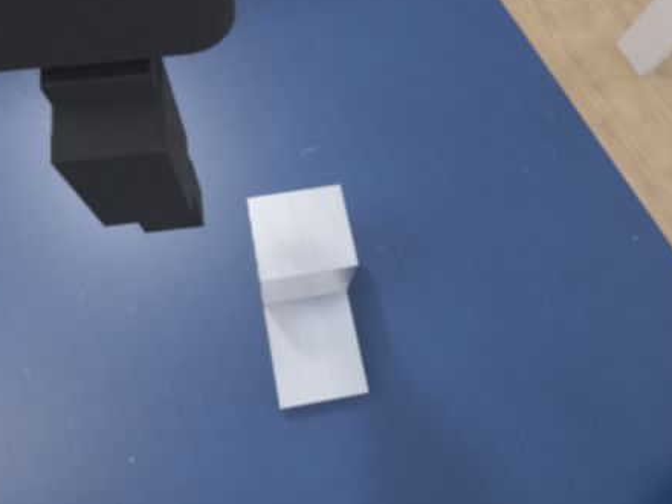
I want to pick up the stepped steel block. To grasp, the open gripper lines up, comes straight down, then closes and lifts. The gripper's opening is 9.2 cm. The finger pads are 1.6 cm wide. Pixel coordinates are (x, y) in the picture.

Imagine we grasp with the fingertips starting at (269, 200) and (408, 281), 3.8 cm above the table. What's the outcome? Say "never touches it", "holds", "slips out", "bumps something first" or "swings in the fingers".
slips out
